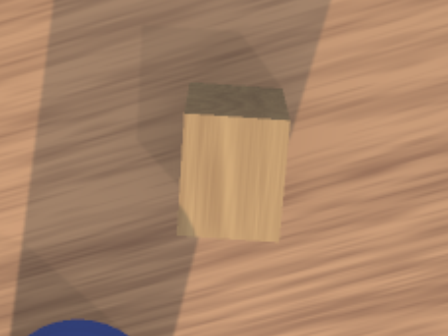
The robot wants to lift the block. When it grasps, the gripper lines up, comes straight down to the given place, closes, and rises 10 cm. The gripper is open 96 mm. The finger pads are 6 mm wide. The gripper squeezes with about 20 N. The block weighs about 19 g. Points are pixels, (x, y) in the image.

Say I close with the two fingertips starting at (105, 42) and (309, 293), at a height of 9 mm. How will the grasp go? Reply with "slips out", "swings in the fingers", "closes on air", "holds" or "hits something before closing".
slips out
